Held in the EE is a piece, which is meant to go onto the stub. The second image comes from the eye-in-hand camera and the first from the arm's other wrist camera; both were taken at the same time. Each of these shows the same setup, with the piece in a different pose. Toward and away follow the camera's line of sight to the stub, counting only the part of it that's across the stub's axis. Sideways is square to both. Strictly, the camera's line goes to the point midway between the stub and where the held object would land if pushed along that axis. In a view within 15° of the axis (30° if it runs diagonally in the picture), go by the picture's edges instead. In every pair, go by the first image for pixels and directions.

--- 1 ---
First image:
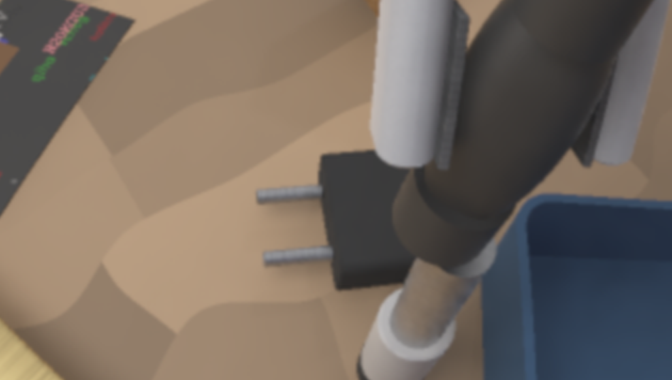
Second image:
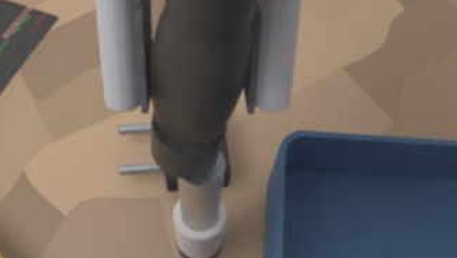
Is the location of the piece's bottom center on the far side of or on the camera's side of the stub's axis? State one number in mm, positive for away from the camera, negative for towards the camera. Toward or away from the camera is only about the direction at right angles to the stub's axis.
0.4
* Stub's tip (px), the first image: [461, 244]
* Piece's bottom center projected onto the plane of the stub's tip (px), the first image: [437, 229]
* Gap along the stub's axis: 3.0 mm

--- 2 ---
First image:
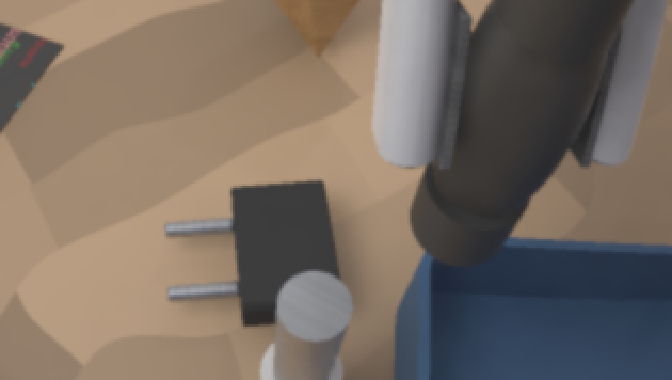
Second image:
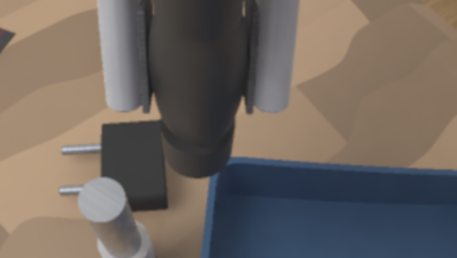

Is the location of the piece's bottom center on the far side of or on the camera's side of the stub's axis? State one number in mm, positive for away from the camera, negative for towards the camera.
20.7
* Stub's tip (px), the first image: [315, 305]
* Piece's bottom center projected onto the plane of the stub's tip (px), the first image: [451, 236]
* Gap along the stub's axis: 5.7 mm

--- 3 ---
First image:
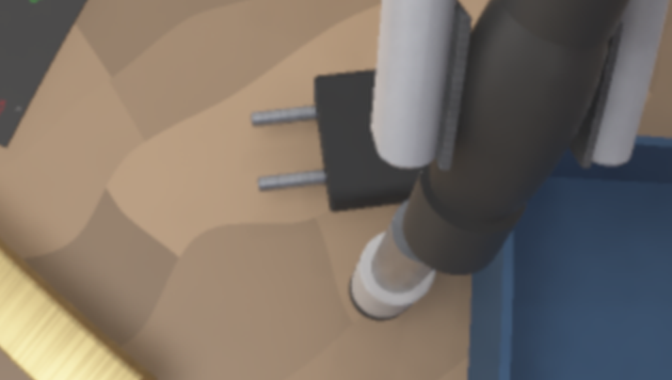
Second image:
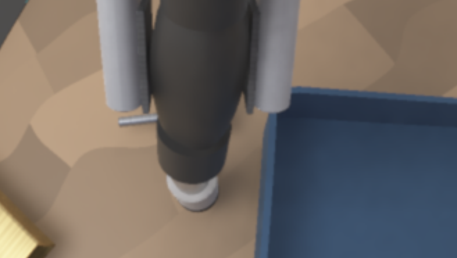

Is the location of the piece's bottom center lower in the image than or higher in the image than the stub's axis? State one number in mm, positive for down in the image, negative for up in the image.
1.8
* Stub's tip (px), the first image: [426, 228]
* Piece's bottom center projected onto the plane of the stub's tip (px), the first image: [445, 238]
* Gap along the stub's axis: 5.9 mm

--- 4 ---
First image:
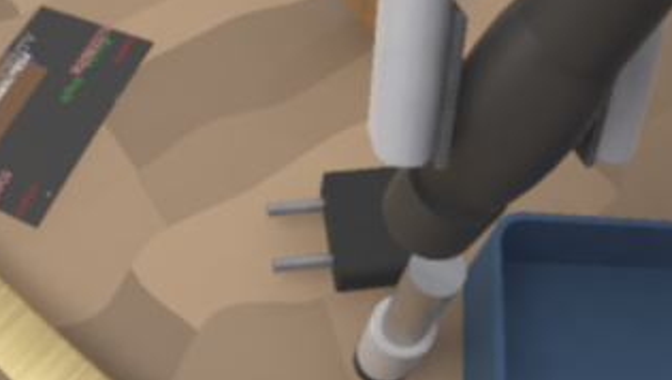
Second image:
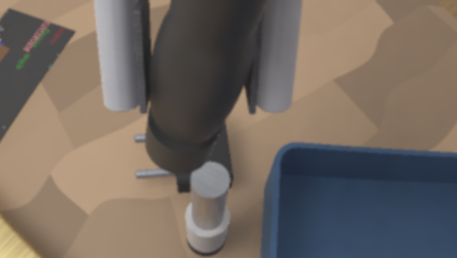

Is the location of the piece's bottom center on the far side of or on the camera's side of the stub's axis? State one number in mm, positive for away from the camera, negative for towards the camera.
-6.8
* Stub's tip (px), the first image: [438, 269]
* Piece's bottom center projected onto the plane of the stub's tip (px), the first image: [398, 282]
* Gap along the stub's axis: 31.1 mm

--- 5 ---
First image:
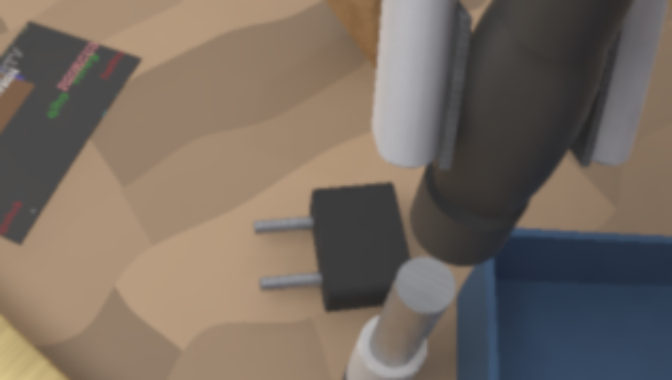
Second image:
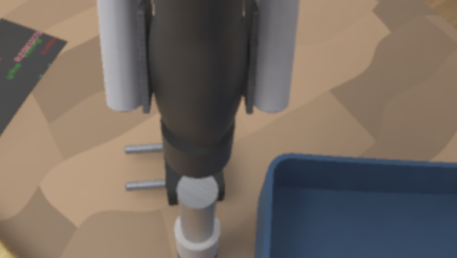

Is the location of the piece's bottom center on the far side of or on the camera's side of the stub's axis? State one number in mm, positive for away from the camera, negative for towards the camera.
0.0
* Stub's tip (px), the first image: [426, 284]
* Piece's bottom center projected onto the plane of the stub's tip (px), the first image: [426, 284]
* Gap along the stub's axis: 26.8 mm
